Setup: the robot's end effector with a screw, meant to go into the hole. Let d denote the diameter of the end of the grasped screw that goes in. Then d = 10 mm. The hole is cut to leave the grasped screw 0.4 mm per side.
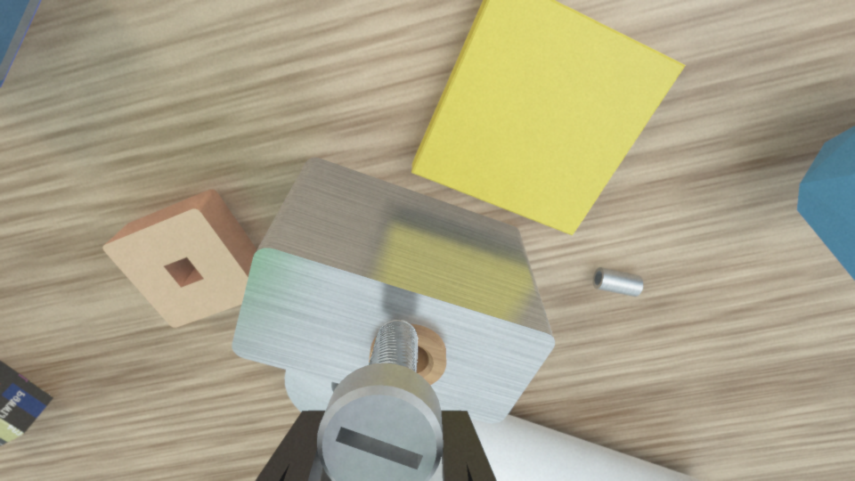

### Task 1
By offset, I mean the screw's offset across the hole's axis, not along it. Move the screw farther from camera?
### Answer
Yes
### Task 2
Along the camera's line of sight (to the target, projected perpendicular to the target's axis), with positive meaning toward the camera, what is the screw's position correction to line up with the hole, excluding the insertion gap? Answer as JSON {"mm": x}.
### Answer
{"mm": -9.8}
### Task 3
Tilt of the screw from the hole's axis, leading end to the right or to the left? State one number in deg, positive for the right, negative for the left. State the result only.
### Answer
1
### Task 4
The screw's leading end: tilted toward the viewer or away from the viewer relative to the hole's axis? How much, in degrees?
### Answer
22 degrees away
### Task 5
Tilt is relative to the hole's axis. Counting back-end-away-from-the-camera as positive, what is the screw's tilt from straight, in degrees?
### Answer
-22 degrees
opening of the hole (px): (407, 363)
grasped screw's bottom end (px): (397, 338)
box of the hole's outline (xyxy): [386, 347, 429, 378]
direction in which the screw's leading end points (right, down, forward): [0.00, -0.16, 0.99]
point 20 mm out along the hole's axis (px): (404, 429)
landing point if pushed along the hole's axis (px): (397, 333)
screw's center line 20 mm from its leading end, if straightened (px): (392, 404)
